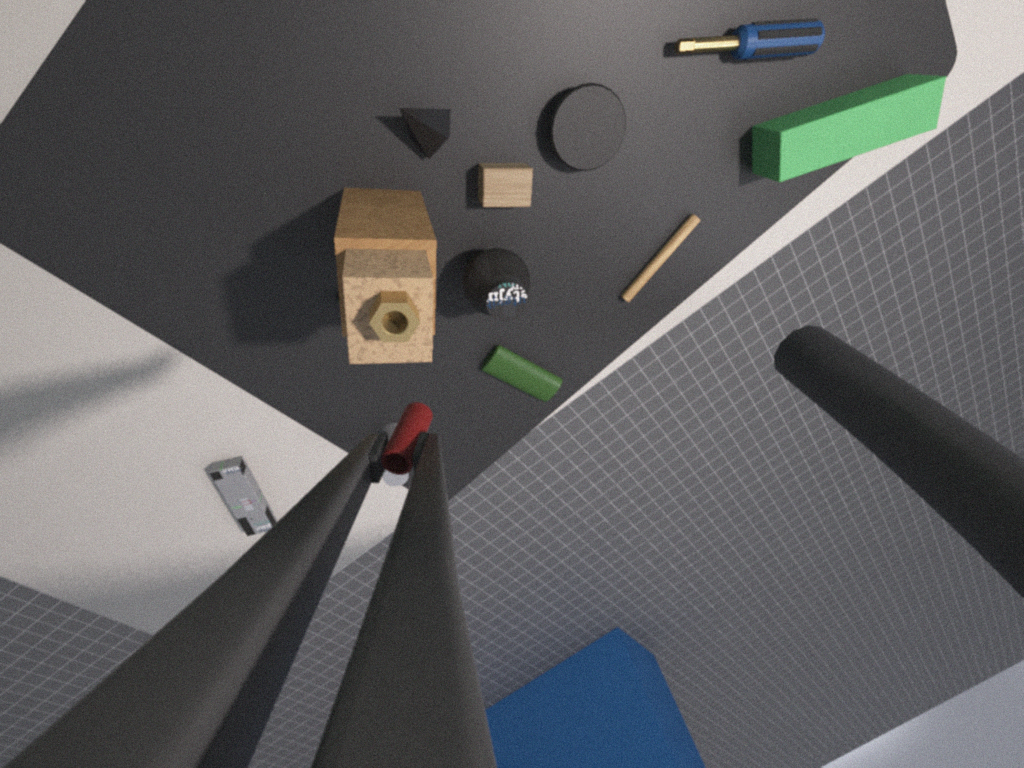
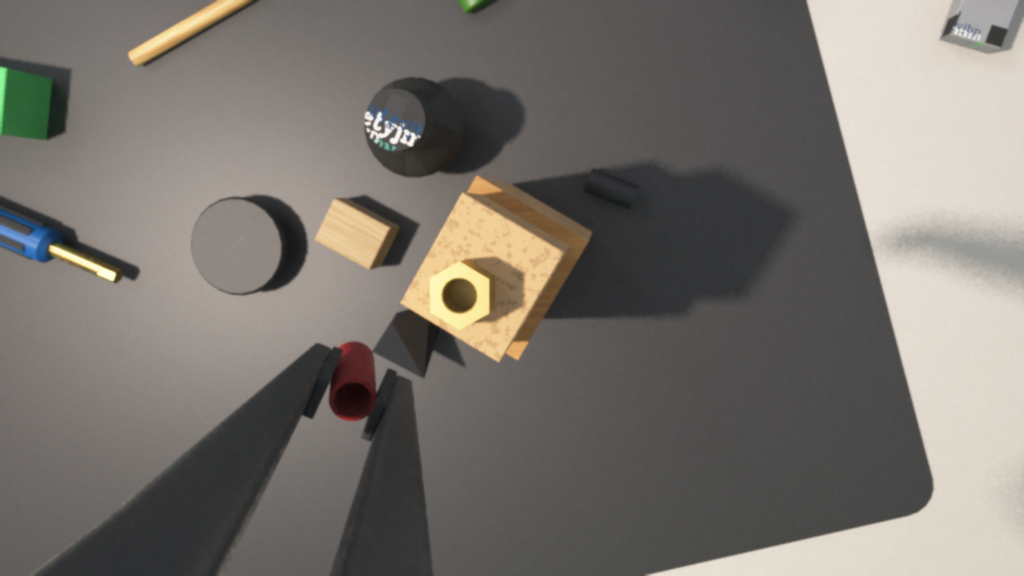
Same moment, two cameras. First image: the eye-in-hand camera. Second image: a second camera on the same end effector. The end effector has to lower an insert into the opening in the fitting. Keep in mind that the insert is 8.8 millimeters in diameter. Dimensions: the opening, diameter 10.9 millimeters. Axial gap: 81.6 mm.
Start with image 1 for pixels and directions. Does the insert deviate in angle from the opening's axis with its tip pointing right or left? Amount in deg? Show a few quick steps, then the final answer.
Tip at (418, 414)
20 mm back along its center line: (399, 457)
If it were straight, that would be at (423, 455)
The difference has a component of 24.5 px left
At about 3.73 px/mm, that's 24.5 / 3.73 = 6.6 mm
Its back end leans asin(6.6 / 20) = 19° that way, so its tip points right
Answer: 19 deg right
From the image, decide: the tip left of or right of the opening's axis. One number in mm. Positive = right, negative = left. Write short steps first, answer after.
Tip at (418, 414), opening at (395, 323)
Gap along the axis ≈ 81.6 mm
Pushed straight in, it lands at (405, 305)
Its miss has a component of 11.7 px right
Scale that way ≈ 2.35 px/mm
Offset = 11.7 / 2.35 = 5.0 mm
Answer: 5.0
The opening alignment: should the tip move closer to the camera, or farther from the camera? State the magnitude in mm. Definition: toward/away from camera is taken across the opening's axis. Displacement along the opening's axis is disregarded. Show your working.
Image 1: tip at (418, 414), opening at (395, 323)
Image 2: tip at (353, 360), opening at (459, 295)
Let g be the gap along the axis, d the offset away from image 1's camera, and s the offset to the right in image 1
s ≈ 5.0 mm
In image 1 it looks 27.8 mm out along the axis: 0.43 g + 0.9 d - 0.02 s = 27.8
In image 2 it looks 26.6 mm out along the axis: 0.22 g - 0.83 d + 0.52 s = 26.6
Solving: g = 80.7 mm, d = -7.5 mm
Answer: 7.5 mm farther
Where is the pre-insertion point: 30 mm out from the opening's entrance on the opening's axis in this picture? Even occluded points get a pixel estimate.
(397, 356)
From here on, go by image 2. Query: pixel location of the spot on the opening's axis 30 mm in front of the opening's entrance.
(439, 308)
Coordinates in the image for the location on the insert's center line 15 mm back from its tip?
(353, 385)
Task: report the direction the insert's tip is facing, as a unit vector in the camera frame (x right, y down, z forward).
[-0.19, -0.23, 0.95]
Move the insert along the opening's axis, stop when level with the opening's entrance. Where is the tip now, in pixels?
(435, 310)
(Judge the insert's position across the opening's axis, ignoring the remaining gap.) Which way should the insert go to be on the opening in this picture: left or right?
right
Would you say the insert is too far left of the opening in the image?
Yes
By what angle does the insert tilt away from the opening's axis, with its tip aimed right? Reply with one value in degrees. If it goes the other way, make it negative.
-18
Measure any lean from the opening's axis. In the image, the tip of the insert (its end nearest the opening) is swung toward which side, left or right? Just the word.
left
